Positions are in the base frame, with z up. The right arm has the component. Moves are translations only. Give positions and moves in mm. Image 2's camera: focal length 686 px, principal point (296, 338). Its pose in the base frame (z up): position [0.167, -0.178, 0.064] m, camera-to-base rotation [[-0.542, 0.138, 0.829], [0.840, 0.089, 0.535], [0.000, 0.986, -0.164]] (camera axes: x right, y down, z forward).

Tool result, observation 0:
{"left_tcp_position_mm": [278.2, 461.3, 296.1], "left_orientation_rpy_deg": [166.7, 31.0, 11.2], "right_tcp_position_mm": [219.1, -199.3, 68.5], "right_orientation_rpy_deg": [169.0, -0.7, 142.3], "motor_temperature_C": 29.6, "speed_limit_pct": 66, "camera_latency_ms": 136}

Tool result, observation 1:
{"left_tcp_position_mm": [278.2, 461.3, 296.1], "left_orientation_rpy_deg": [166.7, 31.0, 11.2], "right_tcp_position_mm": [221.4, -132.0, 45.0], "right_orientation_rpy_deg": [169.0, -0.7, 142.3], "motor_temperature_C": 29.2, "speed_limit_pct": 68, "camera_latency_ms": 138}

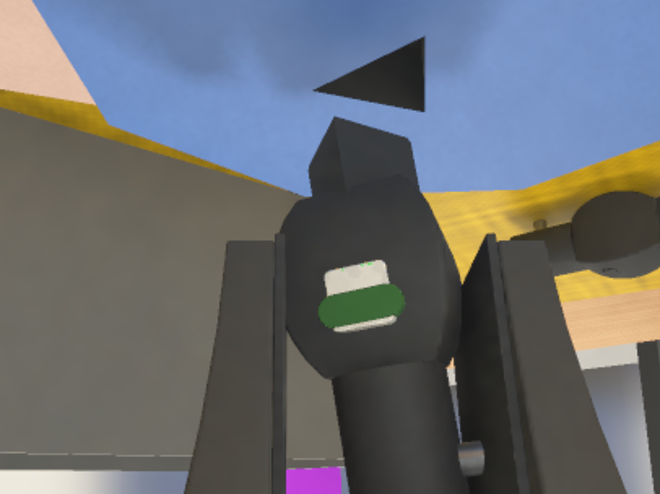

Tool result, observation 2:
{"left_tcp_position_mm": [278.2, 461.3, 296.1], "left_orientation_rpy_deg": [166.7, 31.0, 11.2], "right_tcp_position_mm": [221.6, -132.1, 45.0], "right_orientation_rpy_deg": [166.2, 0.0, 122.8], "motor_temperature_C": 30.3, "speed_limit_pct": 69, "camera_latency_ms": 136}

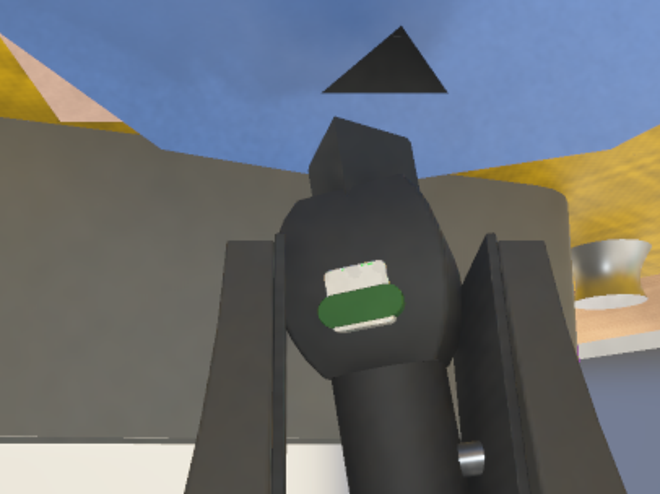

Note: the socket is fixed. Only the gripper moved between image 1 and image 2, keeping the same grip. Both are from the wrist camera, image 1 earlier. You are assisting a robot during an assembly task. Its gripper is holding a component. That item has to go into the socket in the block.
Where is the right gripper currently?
[221.6, -132.1, 45.0]
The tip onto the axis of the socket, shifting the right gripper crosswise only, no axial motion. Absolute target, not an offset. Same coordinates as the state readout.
[218.6, -128.8, 45.0]
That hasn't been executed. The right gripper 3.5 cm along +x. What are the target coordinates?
[256.6, -132.1, 45.0]
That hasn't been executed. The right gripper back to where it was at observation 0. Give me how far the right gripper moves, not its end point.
[-2.5, -67.2, 23.5]
